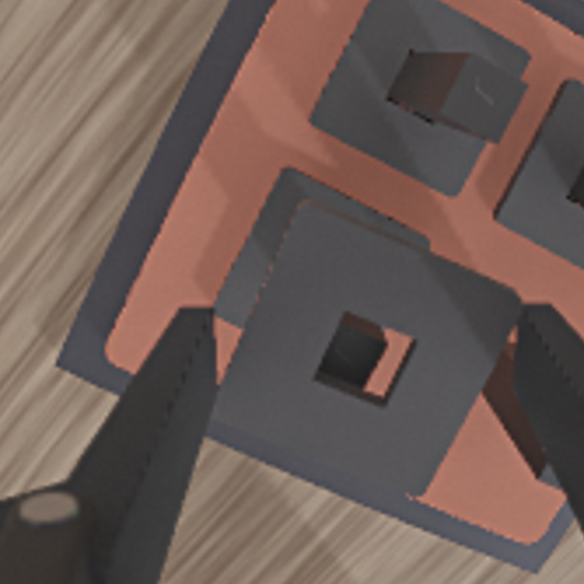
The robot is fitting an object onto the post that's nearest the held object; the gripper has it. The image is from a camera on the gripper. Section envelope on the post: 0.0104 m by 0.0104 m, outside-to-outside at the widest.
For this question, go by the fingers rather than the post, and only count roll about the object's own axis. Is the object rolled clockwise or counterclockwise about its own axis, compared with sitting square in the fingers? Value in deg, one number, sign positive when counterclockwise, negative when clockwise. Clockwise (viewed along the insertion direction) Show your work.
Across its leading end, its midline runs from [254, 303] to [469, 393]
Square in the fingers, that would run from [245, 350] to [481, 348]
So it's rolled about 24° clockwise
So: -24

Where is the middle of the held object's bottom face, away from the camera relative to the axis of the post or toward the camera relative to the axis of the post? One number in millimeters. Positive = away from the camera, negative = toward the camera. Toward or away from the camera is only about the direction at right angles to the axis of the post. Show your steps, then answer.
Leading end at [364, 349], post at [344, 359]
Gap along the axis ≈ 4.6 mm
Pushed straight on, it lands at [360, 340]
Its miss has a component of 13.4 px toward the camera
Scale that way ≈ 6.02 px/mm
Offset = 13.4 / 6.02 = 2.2 mm
So: -2.2

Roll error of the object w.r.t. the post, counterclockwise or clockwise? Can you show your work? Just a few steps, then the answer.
Across its leading end, its midline runs from [254, 303] to [469, 393]
Matched to the post, that would run from [257, 296] to [465, 399]
So it's rolled about 4° counterclockwise
So: Counterclockwise
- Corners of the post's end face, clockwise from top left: [330, 316], [389, 344], [357, 400], [299, 373]
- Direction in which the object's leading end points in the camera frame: [0.03, -0.24, 0.97]
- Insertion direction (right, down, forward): [-0.05, -0.21, 0.98]
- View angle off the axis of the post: 20 deg
